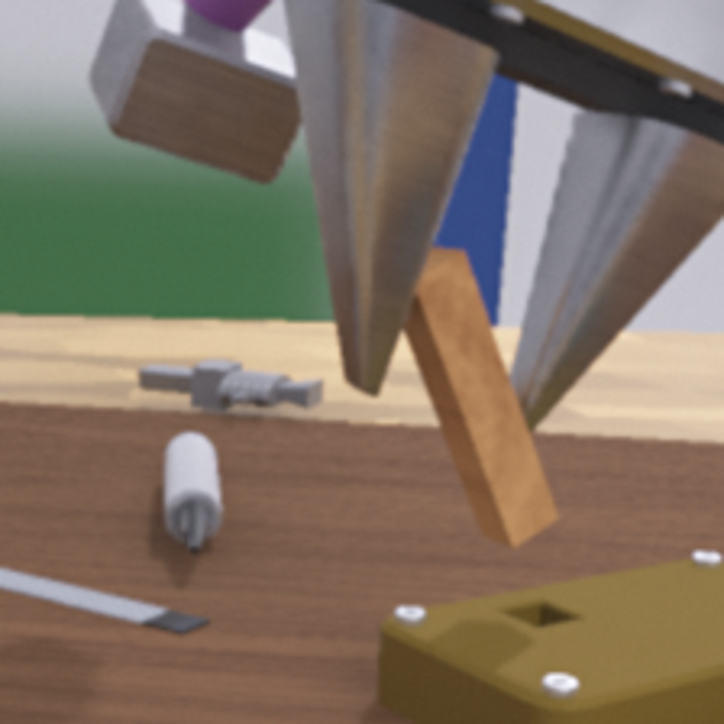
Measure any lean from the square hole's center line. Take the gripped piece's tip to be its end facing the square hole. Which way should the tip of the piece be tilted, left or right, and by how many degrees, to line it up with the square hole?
Left, 22.8 degrees
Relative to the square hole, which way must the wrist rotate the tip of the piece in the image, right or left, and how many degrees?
Left, 22.8 degrees
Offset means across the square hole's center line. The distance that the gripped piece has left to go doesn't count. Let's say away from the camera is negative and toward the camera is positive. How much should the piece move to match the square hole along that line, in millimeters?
+4.2 mm
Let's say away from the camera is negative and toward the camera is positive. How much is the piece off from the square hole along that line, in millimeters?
-4.2 mm
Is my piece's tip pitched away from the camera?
Yes.
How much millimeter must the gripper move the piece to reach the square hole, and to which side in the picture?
5.0 mm to the right
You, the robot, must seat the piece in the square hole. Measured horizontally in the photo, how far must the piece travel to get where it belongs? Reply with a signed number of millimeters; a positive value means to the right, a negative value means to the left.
+5.0 mm
